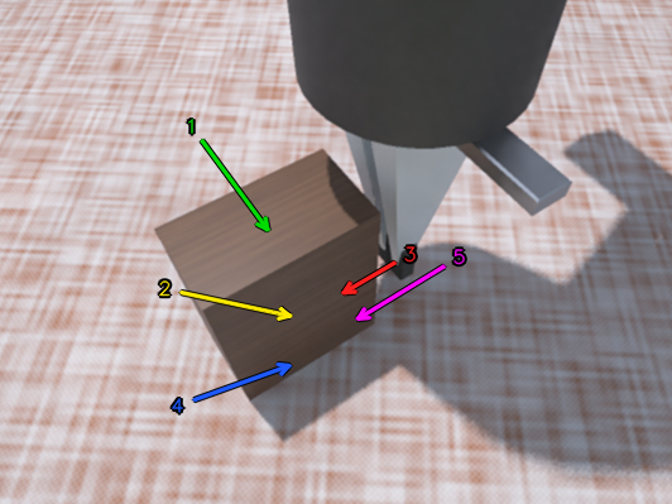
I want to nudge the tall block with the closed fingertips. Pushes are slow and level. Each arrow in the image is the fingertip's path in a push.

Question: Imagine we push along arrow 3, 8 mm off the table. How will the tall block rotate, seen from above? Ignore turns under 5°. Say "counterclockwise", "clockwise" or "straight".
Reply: straight
